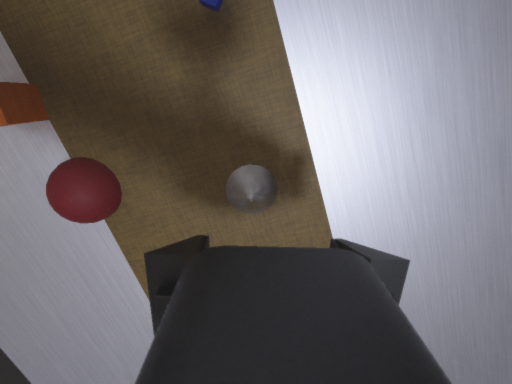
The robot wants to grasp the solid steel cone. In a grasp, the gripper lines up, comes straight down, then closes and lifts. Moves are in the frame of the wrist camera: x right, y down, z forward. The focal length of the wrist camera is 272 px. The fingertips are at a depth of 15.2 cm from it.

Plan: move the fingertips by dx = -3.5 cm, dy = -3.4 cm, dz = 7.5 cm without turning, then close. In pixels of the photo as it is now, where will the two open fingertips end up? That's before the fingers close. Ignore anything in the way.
(182, 185) and (263, 187)

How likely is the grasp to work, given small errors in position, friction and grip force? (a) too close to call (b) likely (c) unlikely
c

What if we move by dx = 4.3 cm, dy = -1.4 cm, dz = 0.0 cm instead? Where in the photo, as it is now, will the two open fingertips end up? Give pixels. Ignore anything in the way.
(287, 218) and (406, 221)

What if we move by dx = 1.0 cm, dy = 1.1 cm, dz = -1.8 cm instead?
(224, 272) and (359, 276)

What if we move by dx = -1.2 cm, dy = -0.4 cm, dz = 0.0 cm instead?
(187, 235) and (307, 238)

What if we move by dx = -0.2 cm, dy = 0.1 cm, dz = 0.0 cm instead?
(206, 244) and (326, 247)

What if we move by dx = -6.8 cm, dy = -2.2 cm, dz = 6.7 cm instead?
(138, 200) and (222, 202)

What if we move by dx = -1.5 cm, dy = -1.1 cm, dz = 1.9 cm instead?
(190, 219) and (296, 222)

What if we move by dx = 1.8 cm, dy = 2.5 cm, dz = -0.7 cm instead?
(241, 293) and (367, 296)
